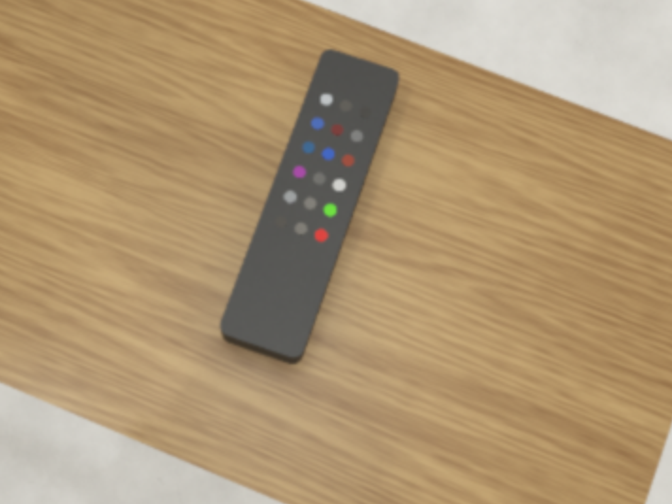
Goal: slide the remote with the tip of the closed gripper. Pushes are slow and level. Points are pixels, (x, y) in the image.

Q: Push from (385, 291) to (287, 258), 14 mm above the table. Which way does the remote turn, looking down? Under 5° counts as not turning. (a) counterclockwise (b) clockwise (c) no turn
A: b

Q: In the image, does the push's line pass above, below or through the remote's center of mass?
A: Below it

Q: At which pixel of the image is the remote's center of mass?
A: (311, 203)
